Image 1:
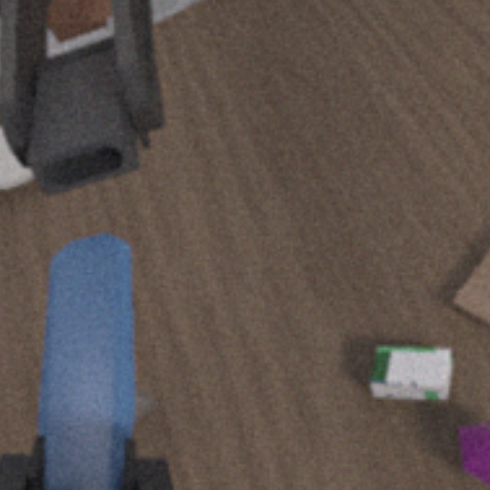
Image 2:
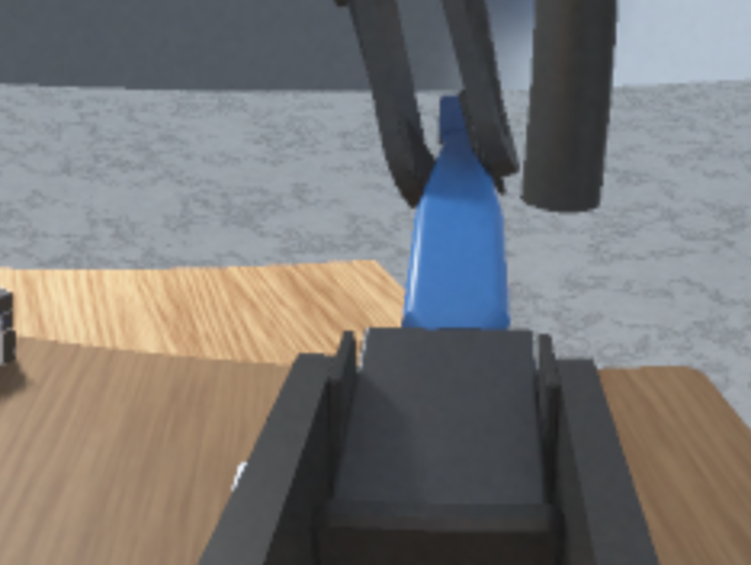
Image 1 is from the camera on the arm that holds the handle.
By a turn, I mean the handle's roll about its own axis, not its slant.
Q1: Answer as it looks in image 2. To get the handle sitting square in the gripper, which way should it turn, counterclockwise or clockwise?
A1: Counterclockwise
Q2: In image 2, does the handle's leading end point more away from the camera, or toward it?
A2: Toward
